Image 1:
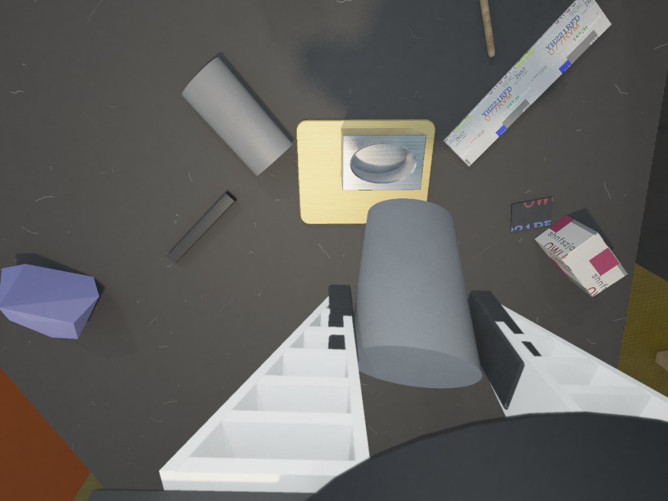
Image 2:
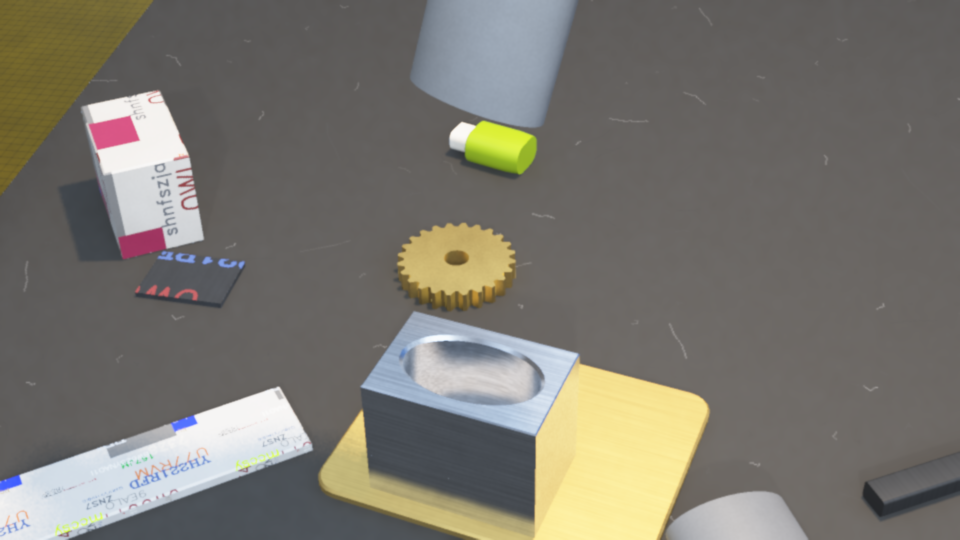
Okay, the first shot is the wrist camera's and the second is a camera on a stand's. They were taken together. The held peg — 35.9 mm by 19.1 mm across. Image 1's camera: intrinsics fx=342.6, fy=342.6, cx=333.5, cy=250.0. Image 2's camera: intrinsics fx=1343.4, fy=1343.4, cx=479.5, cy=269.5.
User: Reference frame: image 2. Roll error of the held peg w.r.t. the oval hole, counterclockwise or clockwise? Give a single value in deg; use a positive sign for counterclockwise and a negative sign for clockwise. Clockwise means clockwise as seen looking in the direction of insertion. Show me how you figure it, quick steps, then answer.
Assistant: Across its tip, its midline runs from (413, 74) to (540, 125)
Matched to the oval hole, that would run from (411, 75) to (542, 124)
So it's rolled about 3° clockwise
Final answer: -3
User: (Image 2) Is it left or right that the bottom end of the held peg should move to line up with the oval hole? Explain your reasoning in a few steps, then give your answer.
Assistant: Tip at (476, 99), oval hole at (471, 369)
Gap along the axis ≈ 83.4 mm
Pushed straight in, it lands at (481, 355)
Its miss has a component of 10.3 px right
Scale that way ≈ 3.57 px/mm
Offset = 10.3 / 3.57 = 2.9 mm
Final answer: Left
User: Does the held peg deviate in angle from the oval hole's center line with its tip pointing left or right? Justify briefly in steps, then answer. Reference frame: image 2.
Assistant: Tip at (476, 99)
20 mm back along its center line: (495, 21)
If it were straight, that would be at (474, 25)
The difference has a component of 21.7 px right
At about 4.25 px/mm, that's 21.7 / 4.25 = 5.1 mm
Its rear end leans asin(5.1 / 20) = 15° that way, so its tip points left
Final answer: Left
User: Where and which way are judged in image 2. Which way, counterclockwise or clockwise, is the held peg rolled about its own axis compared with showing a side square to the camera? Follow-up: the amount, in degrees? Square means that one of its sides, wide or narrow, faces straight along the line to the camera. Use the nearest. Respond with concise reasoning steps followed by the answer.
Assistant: Across its tip, its midline runs from (413, 74) to (540, 125)
Square to the camera, that would run from (405, 81) to (546, 117)
So it's rolled about 20° clockwise
Final answer: 20° clockwise
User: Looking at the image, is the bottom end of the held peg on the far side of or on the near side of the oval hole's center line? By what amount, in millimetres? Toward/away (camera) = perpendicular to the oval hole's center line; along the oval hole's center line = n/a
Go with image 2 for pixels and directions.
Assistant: 5.6 mm to the far side
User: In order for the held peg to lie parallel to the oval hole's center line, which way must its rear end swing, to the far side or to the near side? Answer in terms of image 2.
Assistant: Near side
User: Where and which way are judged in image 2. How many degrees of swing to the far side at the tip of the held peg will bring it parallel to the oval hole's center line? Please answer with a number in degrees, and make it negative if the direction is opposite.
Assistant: 10
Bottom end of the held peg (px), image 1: (409, 218)
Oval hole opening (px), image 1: (383, 163)
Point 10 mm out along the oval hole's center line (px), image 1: (385, 166)
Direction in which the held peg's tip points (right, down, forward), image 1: [0.15, -0.65, 0.75]
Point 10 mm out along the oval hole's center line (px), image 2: (470, 342)
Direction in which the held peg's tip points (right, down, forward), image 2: [-0.24, 0.86, 0.45]
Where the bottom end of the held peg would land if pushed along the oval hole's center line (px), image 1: (382, 173)
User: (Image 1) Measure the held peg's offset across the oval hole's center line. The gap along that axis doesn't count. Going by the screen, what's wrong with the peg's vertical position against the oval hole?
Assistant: It's low
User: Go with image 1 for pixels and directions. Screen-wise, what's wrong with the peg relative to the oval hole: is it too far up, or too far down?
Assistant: It's too far down on the screen.
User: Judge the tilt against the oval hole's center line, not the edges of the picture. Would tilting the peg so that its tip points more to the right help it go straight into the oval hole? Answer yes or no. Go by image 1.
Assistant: no
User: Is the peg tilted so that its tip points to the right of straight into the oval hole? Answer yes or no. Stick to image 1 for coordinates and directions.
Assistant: yes
